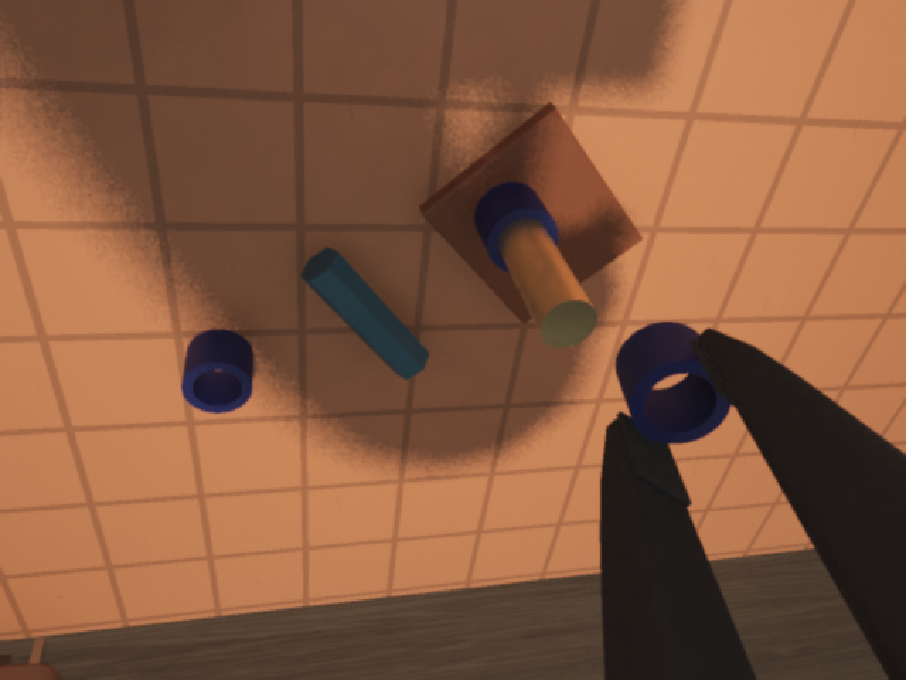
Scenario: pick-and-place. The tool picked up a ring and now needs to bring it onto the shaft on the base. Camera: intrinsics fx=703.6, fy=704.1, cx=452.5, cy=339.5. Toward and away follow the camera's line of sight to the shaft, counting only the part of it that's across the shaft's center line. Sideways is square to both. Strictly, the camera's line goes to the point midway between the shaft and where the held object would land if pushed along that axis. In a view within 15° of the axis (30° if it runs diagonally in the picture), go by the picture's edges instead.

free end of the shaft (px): [568, 324]
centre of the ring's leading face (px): [661, 361]
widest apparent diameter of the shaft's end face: 60 px
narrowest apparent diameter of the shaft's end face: 44 px
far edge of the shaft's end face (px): [580, 342]
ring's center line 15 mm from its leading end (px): [676, 395]
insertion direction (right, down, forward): [-0.20, -0.61, 0.77]
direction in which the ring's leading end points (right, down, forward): [0.02, -0.48, 0.88]
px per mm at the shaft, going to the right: 3.9
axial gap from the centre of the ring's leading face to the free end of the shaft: 16.9 mm
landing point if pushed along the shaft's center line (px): [634, 321]
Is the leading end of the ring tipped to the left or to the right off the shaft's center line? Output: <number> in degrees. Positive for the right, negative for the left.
6
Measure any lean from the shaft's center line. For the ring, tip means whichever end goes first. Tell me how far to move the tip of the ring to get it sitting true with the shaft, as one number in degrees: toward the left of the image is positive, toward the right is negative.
6°
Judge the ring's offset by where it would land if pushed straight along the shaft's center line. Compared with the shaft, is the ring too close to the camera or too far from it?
Too far
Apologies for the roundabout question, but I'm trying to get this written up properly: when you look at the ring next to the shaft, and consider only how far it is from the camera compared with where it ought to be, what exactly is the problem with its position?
It's too far from the camera
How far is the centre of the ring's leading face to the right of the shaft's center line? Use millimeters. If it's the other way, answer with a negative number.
14.8
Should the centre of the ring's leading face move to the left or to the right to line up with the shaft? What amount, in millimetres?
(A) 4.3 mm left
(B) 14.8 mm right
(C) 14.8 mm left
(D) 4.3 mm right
C
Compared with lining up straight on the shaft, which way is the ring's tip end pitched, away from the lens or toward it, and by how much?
Away from the lens, 15°
